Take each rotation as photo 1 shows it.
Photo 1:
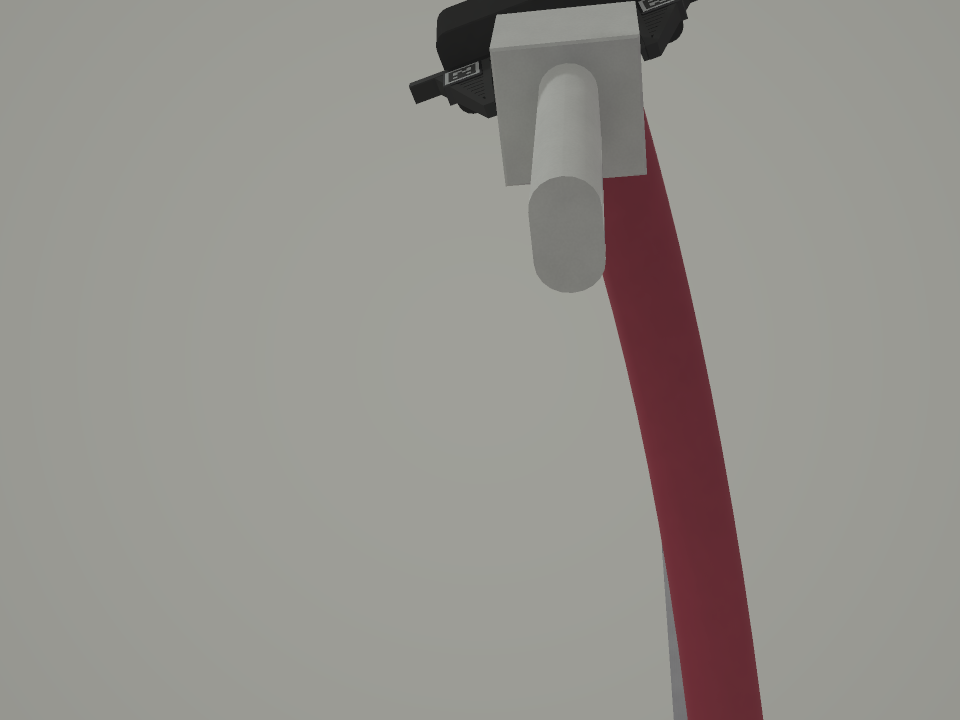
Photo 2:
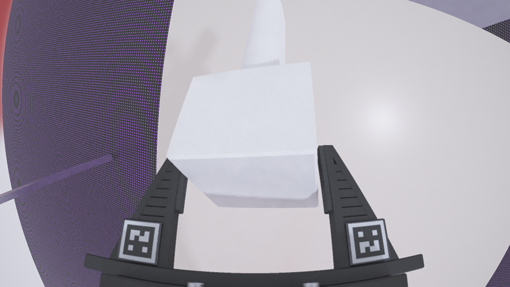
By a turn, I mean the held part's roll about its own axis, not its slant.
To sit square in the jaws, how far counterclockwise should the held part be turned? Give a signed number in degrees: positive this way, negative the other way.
14
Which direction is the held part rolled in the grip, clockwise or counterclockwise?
clockwise
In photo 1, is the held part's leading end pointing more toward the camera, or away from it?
toward
